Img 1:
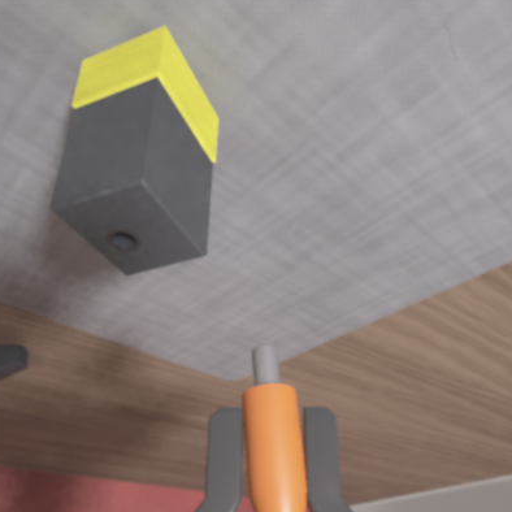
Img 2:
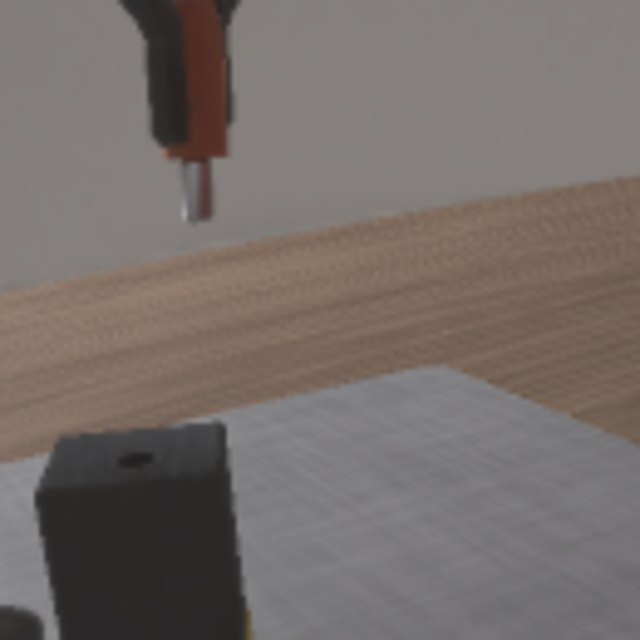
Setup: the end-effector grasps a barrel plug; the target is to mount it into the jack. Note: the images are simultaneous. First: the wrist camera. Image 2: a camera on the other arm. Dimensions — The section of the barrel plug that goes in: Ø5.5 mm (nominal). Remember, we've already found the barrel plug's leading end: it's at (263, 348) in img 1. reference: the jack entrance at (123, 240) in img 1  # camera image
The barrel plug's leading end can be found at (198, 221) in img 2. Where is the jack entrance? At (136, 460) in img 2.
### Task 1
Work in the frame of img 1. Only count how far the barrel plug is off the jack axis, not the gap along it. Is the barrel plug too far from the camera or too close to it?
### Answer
Too close to the camera, by 8.0 mm.
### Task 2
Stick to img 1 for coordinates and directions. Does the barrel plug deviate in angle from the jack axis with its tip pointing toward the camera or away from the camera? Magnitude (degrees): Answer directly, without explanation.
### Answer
1° away
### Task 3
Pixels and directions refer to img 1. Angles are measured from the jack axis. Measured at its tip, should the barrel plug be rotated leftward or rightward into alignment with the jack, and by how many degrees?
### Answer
Rightward, 5°
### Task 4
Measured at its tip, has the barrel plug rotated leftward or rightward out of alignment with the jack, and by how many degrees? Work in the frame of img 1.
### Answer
Leftward, 5°
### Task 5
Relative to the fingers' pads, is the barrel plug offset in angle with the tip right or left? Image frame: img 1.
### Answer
left
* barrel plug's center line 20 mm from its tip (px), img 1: (272, 436)
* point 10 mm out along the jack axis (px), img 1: (118, 274)
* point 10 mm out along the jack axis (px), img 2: (127, 398)
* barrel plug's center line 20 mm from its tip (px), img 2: (193, 105)
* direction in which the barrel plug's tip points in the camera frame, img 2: [0.02, 0.97, 0.26]
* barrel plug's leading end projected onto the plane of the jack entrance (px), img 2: (215, 390)
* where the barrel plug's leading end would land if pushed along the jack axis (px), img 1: (264, 237)
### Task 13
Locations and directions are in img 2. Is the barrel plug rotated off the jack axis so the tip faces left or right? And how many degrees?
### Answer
2° left
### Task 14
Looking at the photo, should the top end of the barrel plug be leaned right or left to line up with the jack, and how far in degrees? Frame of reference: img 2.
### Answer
Left, 2°
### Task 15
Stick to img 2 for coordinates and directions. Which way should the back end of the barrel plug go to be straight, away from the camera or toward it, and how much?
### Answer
Toward the camera, 5 degrees.
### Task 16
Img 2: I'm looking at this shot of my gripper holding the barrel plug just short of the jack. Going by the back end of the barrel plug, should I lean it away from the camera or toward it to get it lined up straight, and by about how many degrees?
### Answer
Toward the camera, 5°
